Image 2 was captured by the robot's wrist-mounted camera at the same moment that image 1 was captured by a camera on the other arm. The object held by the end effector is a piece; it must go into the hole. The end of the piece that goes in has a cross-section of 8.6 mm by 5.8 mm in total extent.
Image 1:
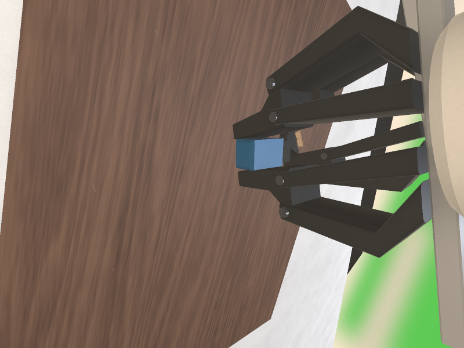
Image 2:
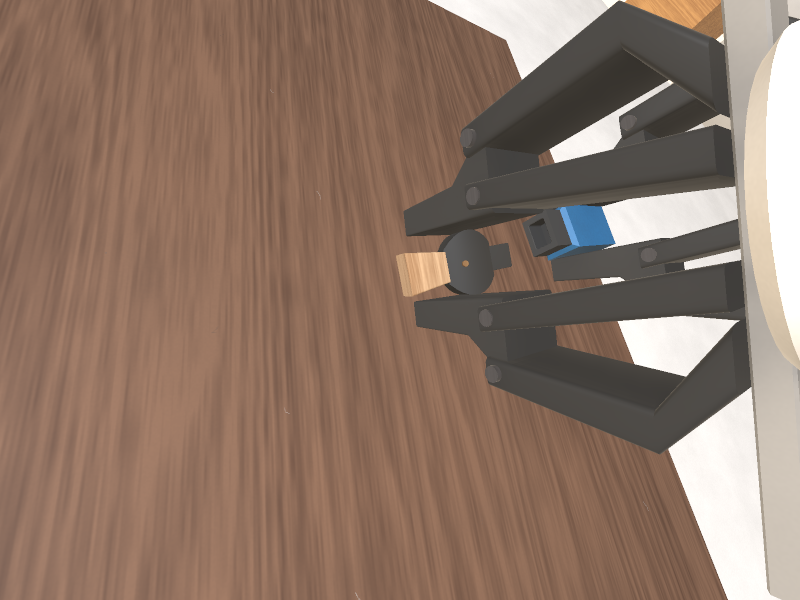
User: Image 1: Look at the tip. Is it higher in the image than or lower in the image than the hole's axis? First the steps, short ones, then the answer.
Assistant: Tip at (283, 142), hole at (283, 150)
Gap along the axis ≈ 11.5 mm
Pushed straight in, it lands at (273, 142)
Its miss has a component of 8.4 px toward the top of the picture
Scale that way ≈ 1.51 px/mm
Offset = 8.4 / 1.51 = 5.6 mm
Final answer: Higher
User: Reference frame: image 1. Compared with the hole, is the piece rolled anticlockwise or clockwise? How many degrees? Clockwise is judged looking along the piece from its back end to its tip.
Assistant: Clockwise, 15°
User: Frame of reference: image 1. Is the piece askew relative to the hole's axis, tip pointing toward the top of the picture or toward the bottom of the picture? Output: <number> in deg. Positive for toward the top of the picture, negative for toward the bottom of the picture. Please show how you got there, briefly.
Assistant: Tip at (283, 142)
30 mm back along its center line: (293, 140)
If it were straight, that would be at (305, 140)
The difference has a component of 1.6 px toward the top of the picture
At about 1.25 px/mm, that's 1.6 / 1.25 = 1.3 mm
Its back end leans asin(1.3 / 30) = 2° that way, so its tip points toward the bottom of the picture
Final answer: -2
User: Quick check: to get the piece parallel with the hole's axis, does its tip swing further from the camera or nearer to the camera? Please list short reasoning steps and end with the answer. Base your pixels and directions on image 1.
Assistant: Tip at (283, 142)
30 mm back along its center line: (293, 140)
If it were straight, that would be at (305, 140)
The difference has a component of 11.6 px further from the camera
At about 1.11 px/mm, that's 11.6 / 1.11 = 10.5 mm
Its back end leans asin(10.5 / 30) = 20° that way, so its tip points nearer to the camera
Final answer: Further
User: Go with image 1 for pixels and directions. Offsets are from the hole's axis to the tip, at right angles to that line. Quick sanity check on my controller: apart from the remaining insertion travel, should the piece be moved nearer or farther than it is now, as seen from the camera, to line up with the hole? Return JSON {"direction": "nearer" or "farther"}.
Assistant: {"direction": "nearer"}
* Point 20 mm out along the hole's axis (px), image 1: (299, 148)
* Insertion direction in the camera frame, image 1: [-0.73, 0.13, -0.67]
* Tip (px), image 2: (506, 255)
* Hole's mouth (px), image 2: (539, 233)
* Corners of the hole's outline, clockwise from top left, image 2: (528, 225), (542, 217), (551, 242), (536, 249)
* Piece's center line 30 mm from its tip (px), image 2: (429, 270)
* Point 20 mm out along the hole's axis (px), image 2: (502, 235)
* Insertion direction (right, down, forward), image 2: [0.81, -0.12, 0.57]
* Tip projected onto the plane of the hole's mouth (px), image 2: (526, 253)
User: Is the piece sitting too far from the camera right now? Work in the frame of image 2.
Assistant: Yes
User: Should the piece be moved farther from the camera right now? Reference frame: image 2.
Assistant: No
